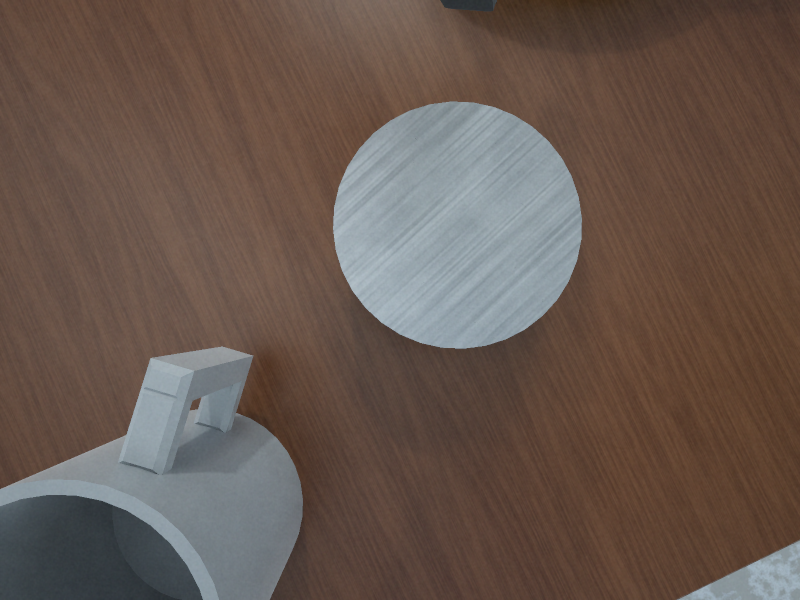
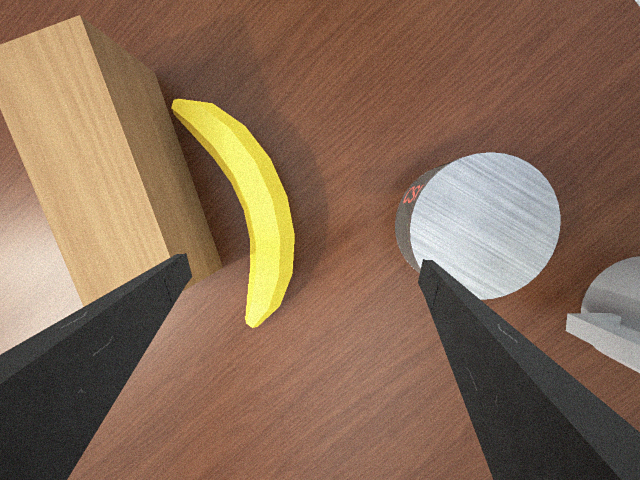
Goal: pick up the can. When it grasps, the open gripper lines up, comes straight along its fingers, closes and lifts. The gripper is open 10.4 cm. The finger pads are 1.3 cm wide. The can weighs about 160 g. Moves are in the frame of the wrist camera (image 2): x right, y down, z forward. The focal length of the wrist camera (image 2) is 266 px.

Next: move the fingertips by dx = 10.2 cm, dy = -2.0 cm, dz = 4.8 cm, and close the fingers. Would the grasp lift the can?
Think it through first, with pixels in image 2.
Open fingertips: (387, 226) and (555, 230)
Their height above the table: 2.1 cm
Way in: clear.
The fingers overlap it by 1.7 cm from their tips.
Width at the pads: 8.4 cm
Once gripped, the pads press on it head-on.
Weight: about 160 g
Center of mass: (468, 226)
The pads can hold that.
Answer: Yes

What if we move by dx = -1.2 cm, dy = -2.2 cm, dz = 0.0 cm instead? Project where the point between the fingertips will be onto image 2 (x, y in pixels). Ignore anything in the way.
(277, 219)

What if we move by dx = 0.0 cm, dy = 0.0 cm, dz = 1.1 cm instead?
(305, 266)
